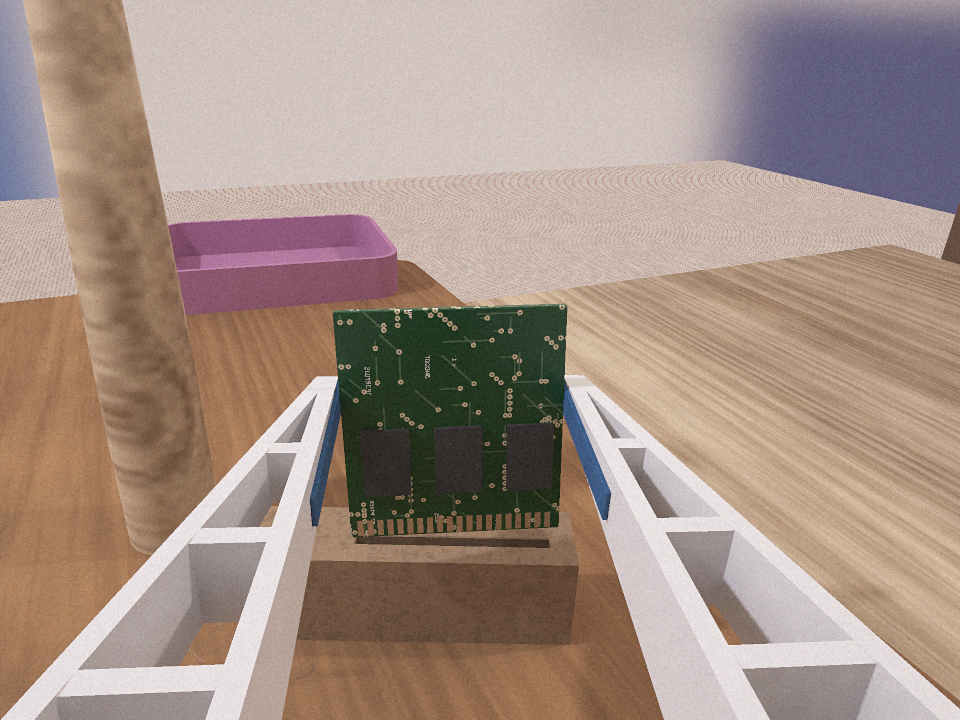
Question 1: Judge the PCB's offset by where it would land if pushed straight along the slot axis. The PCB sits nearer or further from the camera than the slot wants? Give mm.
Nearer, 10 mm.
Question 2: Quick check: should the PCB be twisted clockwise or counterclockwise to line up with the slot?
clockwise
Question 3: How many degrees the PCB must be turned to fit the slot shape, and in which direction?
4° clockwise
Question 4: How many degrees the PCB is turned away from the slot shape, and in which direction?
4° counterclockwise
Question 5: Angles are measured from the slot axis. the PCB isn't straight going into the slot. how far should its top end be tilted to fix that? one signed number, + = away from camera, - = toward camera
-5°
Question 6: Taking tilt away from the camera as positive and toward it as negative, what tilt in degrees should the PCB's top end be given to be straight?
-5°
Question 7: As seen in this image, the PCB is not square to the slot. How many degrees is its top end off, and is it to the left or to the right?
2 degrees, to the left
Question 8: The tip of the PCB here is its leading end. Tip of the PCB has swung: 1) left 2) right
2
